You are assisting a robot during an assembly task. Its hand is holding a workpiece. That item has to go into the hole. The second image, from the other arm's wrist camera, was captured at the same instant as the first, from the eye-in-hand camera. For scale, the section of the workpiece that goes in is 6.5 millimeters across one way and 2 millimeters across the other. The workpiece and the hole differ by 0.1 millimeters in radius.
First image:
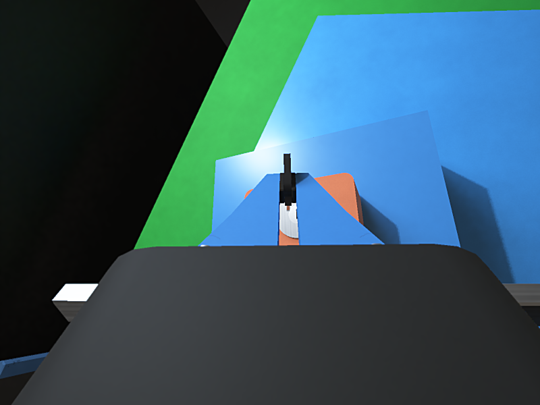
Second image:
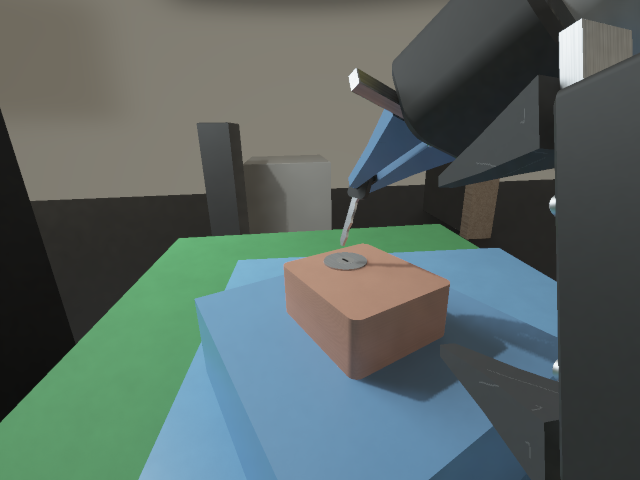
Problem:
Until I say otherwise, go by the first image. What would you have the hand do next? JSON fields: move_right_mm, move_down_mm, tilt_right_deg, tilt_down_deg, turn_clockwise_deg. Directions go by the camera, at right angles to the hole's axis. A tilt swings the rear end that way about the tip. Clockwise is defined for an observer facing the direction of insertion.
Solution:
{"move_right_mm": 2.3, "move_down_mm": -0.1, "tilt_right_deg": -20, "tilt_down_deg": 0, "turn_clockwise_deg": -1}
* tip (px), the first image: (288, 209)
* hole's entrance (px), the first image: (297, 213)
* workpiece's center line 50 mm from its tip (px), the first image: (287, 174)
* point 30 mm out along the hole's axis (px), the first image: (280, 199)
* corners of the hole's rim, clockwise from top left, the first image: (296, 208), (299, 208), (299, 218), (296, 219)
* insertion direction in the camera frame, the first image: [0.40, 0.29, 0.87]
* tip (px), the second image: (342, 245)
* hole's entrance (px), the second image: (345, 260)
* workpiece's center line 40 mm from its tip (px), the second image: (358, 189)
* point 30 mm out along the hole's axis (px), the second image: (345, 219)
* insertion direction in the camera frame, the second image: [0.02, 0.95, 0.31]
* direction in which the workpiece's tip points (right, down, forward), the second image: [-0.27, 0.96, 0.13]
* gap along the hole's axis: 11.5 mm
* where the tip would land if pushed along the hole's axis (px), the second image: (342, 260)
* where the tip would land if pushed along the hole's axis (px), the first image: (294, 214)
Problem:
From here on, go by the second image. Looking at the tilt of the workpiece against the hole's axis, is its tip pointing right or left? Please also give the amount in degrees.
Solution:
left, 15.8°
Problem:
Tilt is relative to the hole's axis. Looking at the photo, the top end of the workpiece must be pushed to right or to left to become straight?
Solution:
left
